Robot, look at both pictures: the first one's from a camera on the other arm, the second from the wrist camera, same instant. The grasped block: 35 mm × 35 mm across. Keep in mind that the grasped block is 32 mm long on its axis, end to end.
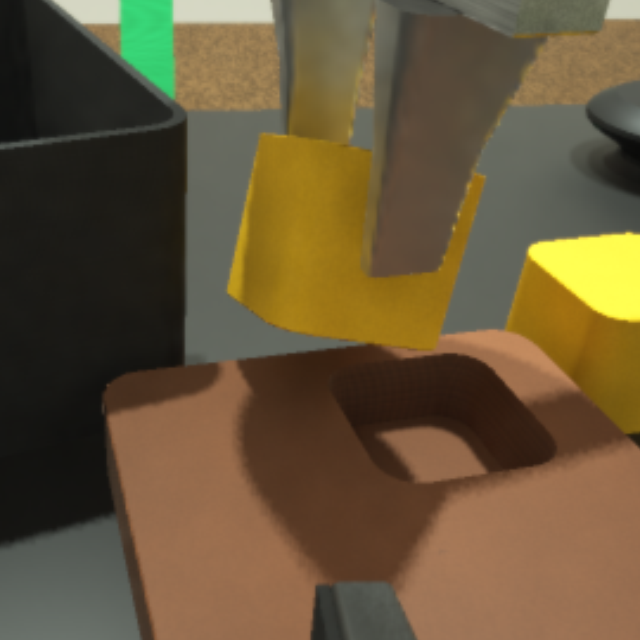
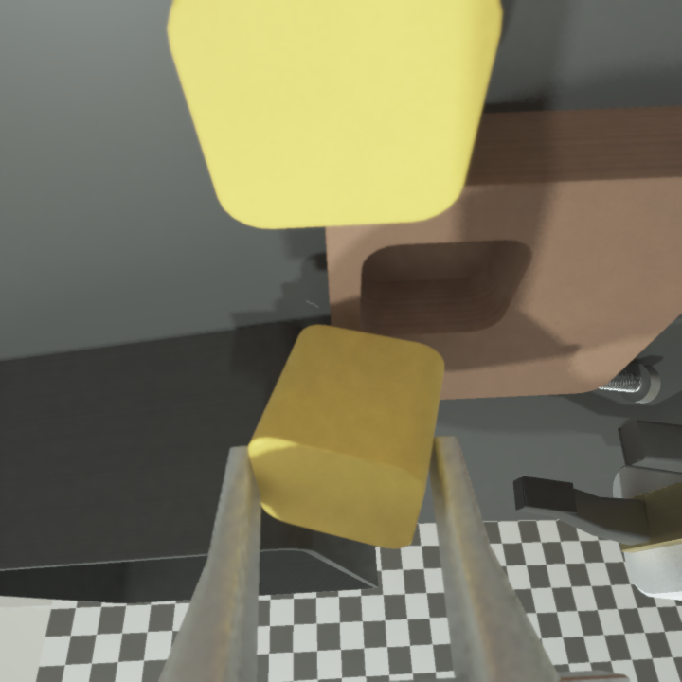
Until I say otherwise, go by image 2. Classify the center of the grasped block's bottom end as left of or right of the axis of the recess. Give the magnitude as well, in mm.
Left, 19.2 mm

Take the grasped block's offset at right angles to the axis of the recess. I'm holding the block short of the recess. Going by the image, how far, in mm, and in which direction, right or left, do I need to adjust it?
19.2 mm, right

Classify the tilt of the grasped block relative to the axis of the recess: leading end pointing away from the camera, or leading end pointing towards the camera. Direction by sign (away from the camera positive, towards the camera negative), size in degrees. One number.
18

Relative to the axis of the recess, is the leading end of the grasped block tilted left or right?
Right

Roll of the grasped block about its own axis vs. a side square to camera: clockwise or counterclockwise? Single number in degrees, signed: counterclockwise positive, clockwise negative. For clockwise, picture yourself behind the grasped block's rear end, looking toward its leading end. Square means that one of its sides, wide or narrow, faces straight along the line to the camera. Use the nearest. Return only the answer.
8

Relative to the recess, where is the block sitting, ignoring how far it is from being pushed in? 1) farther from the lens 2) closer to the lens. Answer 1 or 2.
1

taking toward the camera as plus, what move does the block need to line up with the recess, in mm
+15.6 mm

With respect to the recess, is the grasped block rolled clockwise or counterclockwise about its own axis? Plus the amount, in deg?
0°
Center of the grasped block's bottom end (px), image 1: [326, 319]
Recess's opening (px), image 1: [436, 411]
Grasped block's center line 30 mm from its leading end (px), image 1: [364, 165]
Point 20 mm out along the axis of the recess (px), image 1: [458, 325]
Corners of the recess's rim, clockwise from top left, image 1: [317, 369], [475, 349], [573, 460], [388, 488]
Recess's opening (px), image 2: [438, 294]
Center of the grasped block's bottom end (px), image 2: [367, 383]
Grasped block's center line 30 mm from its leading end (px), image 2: [336, 489]
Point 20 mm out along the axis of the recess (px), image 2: [451, 371]
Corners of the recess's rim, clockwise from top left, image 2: [362, 245], [542, 238], [496, 330], [358, 337]
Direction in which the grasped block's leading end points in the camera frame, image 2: [0.25, -0.69, 0.68]
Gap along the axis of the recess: 13.3 mm
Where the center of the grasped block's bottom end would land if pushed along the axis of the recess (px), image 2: [364, 337]
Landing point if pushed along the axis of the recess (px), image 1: [318, 373]

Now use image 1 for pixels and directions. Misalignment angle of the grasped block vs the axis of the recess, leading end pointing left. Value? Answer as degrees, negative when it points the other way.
4

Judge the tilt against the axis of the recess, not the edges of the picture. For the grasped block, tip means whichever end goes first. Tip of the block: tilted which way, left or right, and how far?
4° to the left
